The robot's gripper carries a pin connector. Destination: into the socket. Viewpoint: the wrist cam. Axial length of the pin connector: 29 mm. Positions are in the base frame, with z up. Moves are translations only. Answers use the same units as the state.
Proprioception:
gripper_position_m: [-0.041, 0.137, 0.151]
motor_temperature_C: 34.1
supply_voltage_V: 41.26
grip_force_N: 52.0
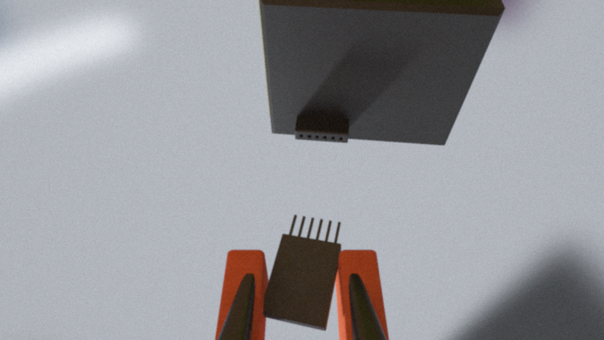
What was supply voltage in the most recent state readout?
41.26 V

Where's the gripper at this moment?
[-0.041, 0.137, 0.151]
